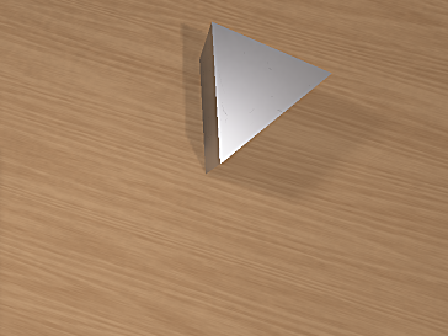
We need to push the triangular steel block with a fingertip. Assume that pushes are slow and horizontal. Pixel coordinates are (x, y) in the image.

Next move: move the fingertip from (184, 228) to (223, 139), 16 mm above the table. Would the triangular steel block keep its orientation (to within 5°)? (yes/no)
yes
